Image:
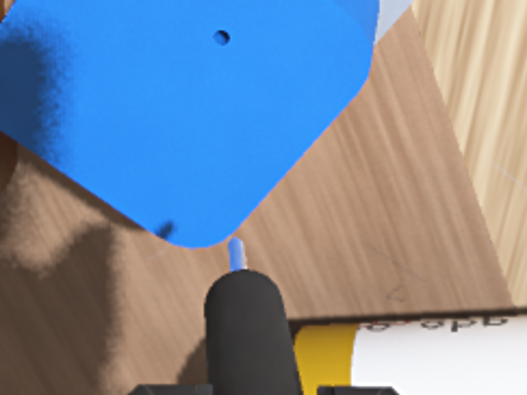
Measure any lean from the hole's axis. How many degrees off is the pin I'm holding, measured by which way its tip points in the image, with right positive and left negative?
-7°

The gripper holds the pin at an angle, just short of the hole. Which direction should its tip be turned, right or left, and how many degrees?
Right, 7 degrees

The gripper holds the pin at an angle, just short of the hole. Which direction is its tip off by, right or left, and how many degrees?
Left, 7 degrees

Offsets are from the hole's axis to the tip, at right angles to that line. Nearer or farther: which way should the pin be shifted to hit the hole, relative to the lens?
Nearer

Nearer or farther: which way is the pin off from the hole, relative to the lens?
Farther

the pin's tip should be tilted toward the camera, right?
yes

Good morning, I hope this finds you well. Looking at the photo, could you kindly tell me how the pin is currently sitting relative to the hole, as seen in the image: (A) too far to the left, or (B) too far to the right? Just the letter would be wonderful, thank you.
B
